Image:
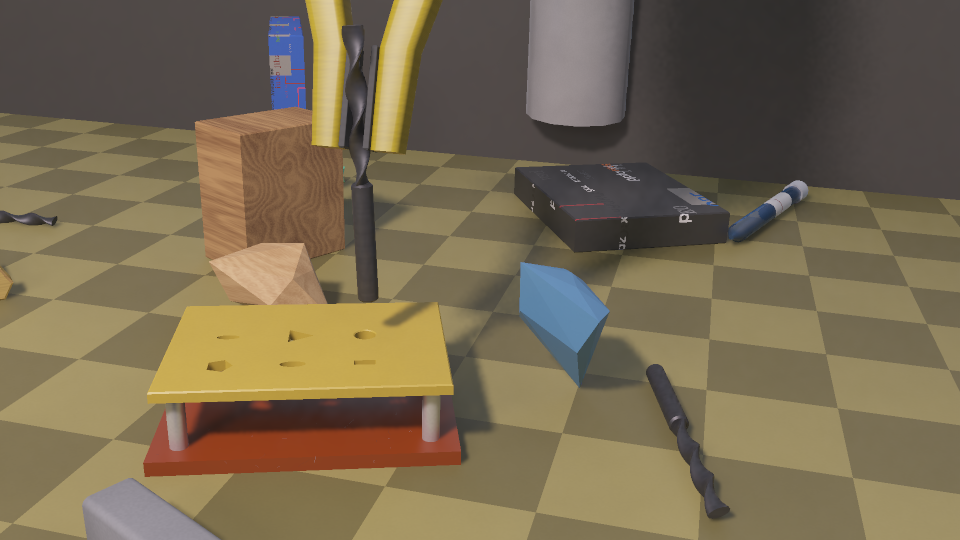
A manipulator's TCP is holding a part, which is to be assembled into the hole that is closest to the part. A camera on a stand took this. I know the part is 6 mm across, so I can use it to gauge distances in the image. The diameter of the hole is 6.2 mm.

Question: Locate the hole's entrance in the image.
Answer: (365, 334)

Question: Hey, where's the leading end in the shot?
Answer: (368, 299)

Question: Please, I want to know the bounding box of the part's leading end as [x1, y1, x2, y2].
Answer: [360, 296, 376, 302]

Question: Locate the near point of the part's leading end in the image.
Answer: (368, 302)

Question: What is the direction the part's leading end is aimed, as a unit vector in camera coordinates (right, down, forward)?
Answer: [0.01, 0.94, 0.35]

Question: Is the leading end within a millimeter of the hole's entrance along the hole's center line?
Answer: No

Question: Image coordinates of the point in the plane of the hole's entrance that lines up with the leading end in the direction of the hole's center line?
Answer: (369, 336)

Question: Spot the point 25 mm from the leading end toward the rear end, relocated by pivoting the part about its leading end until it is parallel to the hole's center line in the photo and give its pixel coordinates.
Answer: (367, 217)

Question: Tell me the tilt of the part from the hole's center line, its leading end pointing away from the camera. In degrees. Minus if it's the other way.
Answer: -1

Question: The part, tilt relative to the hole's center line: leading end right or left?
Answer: Right

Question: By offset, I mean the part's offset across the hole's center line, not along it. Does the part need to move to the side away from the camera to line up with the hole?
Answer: Yes

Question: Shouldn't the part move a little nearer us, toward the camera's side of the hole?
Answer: No

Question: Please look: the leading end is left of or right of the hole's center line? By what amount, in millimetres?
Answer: 1.2 mm right
